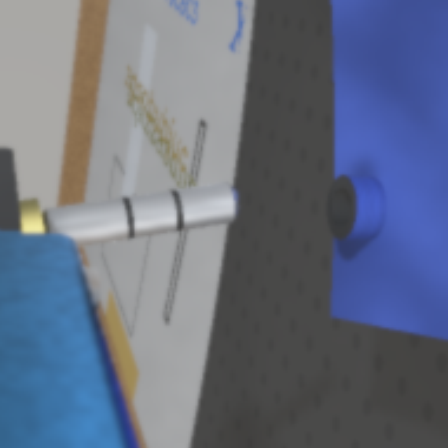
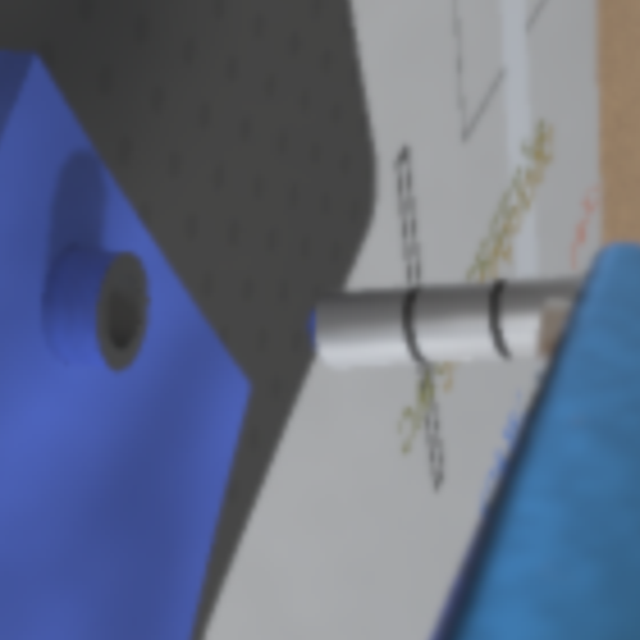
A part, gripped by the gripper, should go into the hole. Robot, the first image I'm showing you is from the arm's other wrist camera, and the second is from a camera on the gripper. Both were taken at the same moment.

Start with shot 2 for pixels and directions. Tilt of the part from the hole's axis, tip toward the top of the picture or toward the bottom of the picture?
Down
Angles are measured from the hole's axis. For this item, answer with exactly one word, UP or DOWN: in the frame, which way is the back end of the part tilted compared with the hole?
UP
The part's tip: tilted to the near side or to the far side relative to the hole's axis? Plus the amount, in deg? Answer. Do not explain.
Far side, 7°
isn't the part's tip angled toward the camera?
no
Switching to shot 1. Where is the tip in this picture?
(234, 201)
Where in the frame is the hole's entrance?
(341, 207)
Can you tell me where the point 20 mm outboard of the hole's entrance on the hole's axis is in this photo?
(227, 204)
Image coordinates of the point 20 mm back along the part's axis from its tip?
(107, 220)
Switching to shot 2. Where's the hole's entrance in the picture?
(123, 311)
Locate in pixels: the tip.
(321, 330)
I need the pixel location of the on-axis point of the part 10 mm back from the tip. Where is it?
(429, 323)
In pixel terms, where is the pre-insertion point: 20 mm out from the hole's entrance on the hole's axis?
(334, 338)
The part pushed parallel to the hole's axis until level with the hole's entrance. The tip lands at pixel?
(128, 305)
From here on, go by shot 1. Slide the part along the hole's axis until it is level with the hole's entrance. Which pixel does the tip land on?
(339, 204)
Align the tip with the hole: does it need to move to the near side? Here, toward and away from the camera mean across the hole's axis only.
Yes
